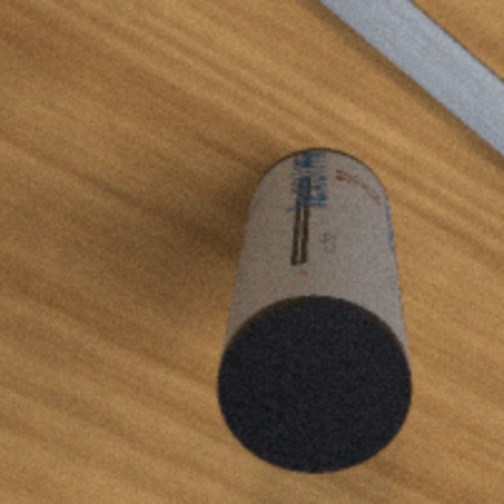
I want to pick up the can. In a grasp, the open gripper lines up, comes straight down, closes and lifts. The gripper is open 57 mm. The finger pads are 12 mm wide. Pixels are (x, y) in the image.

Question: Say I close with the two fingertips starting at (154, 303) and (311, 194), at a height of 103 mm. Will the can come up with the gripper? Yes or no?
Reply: No
